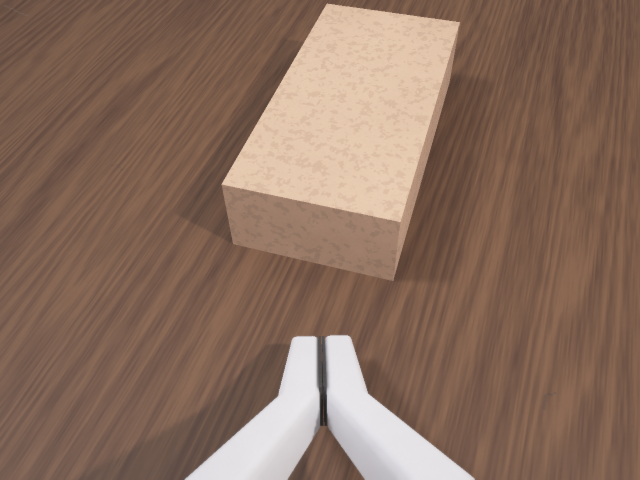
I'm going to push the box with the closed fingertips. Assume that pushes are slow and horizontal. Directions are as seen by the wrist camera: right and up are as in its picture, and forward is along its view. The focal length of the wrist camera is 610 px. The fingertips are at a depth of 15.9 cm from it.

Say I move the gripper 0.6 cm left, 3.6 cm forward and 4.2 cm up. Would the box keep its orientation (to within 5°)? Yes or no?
No

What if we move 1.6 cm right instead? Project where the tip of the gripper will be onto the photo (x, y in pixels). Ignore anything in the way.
(381, 353)

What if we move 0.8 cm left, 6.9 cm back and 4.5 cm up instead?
(268, 136)
